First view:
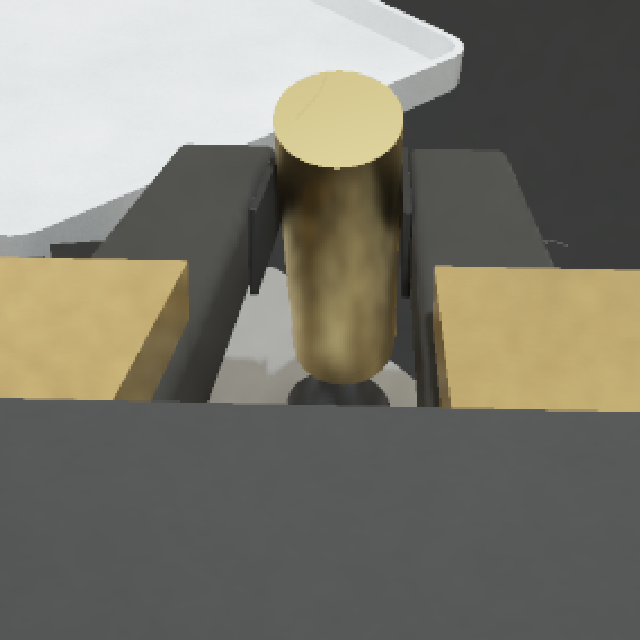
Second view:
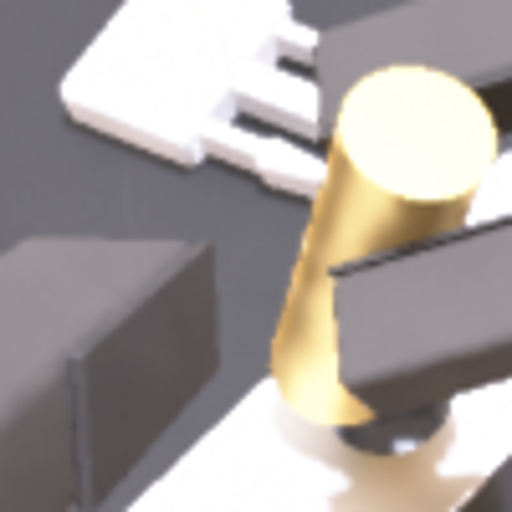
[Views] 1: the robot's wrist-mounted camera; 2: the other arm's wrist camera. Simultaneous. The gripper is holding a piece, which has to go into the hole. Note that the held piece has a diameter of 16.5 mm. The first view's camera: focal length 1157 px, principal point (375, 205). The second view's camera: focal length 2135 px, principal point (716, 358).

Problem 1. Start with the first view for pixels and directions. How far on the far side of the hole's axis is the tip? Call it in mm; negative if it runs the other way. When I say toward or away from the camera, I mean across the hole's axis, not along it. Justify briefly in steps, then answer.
The first view: tip at (343, 340), hole at (338, 405)
The second view: tip at (336, 367), hole at (389, 398)
Let g be the gap along the axis, d the offset away from the first view's camera, and s the offset to the right in the first view
s ≈ -0.2 mm
In the first view it looks 10.5 mm out along the axis: 0.73 g + 0.68 d = 10.5
In the second view it looks -5.2 mm across the axis (right is positive): -0.98 d + 0.21 s = -5.2
Solving: g = 9.5 mm, d = 5.3 mm
Final answer: 5.3
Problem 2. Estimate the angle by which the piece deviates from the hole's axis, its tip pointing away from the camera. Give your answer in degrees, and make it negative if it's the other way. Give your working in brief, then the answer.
If it were straight, the piece would be seen about 50° from end-on
It's seen about 31° from end-on
Its tail end leans 50 - 31 = 19° toward the camera, so its tip points away from the camera
Final answer: 19
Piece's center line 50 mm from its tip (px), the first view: (338, 135)
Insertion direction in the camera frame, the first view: [-0.09, 0.83, 0.55]
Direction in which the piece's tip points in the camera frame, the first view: [-0.01, 0.61, 0.79]
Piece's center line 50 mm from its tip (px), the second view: (412, 150)
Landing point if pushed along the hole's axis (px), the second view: (348, 404)
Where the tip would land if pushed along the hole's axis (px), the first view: (339, 383)
